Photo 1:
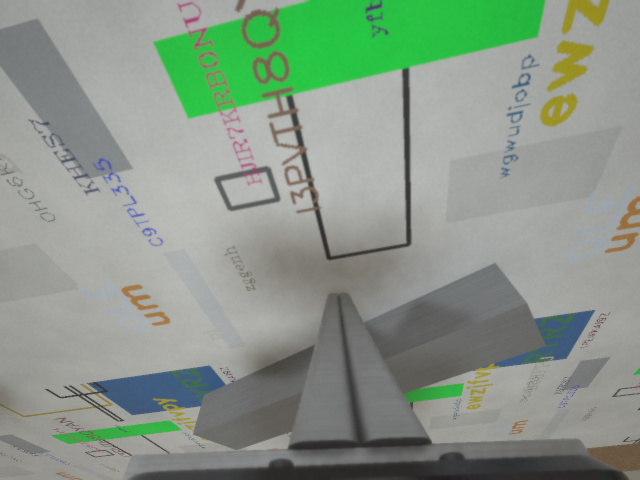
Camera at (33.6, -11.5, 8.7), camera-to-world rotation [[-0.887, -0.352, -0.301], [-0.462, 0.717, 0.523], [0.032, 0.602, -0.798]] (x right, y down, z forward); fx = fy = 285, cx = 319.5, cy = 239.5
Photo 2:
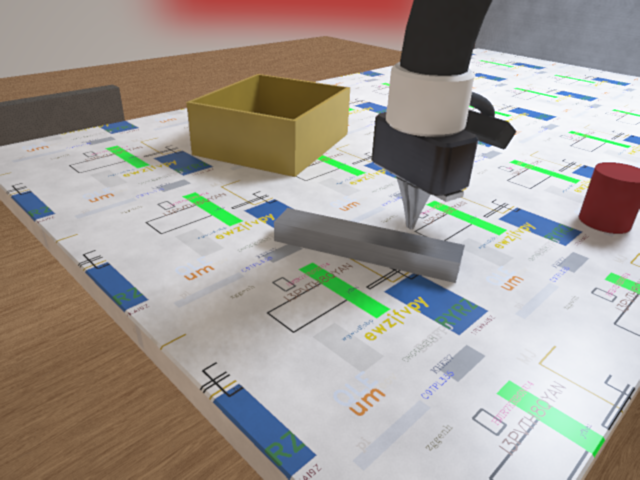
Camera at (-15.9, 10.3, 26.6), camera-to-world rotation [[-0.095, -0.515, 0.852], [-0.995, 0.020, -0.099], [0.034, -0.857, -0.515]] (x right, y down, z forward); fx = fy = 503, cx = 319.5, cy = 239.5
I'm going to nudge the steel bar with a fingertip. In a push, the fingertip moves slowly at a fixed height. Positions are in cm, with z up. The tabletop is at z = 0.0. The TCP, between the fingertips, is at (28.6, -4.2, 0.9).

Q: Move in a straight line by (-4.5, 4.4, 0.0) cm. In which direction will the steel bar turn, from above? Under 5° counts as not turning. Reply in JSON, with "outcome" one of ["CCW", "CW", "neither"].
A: {"outcome": "CW"}

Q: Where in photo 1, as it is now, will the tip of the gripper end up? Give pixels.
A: (370, 370)

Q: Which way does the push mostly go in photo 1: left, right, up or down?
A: down

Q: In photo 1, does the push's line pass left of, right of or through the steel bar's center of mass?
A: Right of it

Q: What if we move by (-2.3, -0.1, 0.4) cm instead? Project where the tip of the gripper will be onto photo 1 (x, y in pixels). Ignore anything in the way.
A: (388, 318)

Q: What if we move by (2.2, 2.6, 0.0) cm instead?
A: (264, 317)

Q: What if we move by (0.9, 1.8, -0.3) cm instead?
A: (298, 309)

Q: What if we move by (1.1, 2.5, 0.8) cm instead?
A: (286, 338)
